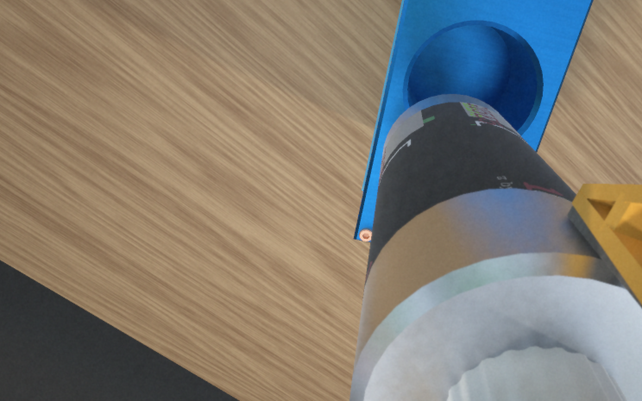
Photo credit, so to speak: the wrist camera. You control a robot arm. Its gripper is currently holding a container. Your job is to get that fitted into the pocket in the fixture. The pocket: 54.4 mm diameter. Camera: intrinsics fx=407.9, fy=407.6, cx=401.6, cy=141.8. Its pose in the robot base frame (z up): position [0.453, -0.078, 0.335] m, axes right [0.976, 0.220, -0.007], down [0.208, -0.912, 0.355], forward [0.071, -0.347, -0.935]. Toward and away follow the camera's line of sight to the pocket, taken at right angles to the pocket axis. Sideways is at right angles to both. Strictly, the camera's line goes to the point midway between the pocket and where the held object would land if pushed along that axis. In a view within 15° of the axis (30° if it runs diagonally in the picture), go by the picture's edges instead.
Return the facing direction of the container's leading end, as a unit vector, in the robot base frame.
[0.00, -0.05, -1.00]
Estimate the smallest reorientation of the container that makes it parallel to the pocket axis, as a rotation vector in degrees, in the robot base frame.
[3, 0, 0]
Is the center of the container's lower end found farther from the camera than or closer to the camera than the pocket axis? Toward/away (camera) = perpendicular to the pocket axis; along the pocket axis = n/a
Farther
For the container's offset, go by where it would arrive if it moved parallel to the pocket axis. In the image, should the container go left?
No
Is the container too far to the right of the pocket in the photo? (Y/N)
N
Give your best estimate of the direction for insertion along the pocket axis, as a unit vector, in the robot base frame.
[0.00, 0.00, -1.00]
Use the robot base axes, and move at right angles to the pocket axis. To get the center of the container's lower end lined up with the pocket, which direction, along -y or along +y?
+y
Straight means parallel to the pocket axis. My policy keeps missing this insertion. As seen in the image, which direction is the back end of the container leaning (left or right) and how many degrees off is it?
Right, 1.6 degrees
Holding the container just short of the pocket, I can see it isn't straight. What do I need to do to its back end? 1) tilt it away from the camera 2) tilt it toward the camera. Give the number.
1
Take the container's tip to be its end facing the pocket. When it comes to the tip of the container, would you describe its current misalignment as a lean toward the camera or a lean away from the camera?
Away
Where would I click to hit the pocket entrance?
[472, 92]
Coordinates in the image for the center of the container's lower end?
[448, 157]
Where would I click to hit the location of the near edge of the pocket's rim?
[449, 31]
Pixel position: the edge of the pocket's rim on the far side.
[494, 148]
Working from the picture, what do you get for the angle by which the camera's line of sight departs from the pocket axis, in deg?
16.7
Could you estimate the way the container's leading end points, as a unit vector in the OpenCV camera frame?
[0.00, -0.31, 0.95]
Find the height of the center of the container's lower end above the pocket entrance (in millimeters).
18
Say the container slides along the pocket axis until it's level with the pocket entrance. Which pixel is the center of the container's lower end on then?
[444, 141]
